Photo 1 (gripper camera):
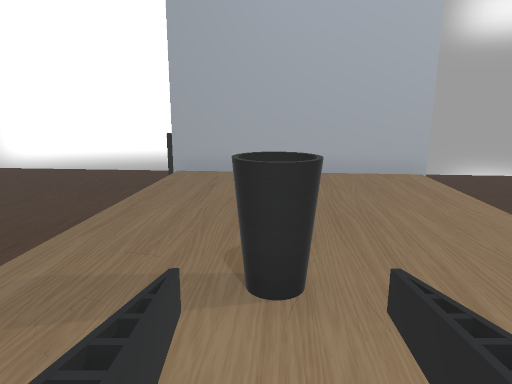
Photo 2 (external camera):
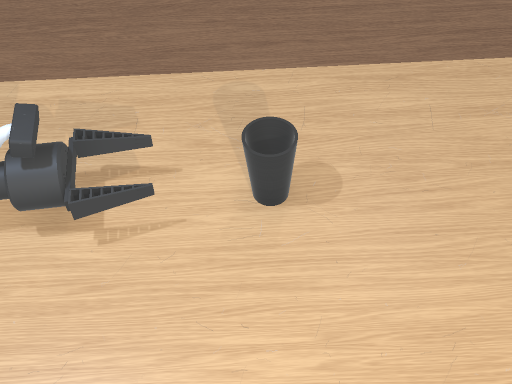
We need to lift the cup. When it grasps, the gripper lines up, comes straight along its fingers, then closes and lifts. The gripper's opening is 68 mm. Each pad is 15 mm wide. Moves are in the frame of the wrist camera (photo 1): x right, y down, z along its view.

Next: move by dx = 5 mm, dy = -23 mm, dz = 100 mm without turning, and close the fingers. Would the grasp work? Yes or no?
No
